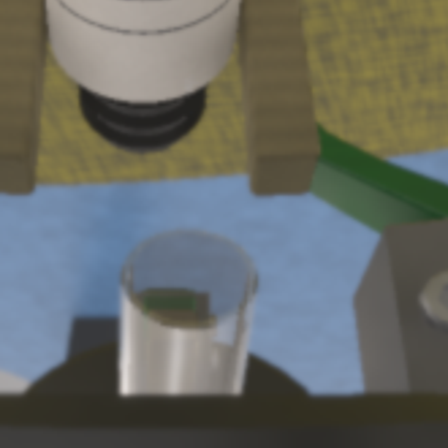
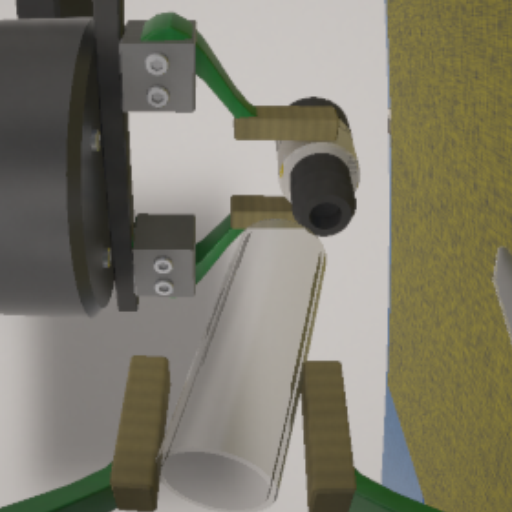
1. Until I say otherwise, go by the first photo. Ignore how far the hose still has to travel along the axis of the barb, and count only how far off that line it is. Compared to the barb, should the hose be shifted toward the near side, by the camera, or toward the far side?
Toward the far side, 11.4 mm.
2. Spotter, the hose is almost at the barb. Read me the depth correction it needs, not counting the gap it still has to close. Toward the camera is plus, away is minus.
-11.4 mm
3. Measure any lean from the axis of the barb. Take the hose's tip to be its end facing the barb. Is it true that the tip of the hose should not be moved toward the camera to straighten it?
No
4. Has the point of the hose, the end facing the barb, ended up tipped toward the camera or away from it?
Away from it
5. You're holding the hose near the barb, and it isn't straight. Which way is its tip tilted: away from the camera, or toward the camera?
away
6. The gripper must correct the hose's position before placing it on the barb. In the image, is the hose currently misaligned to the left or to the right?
To the right
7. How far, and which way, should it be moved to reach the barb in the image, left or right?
6.8 mm left
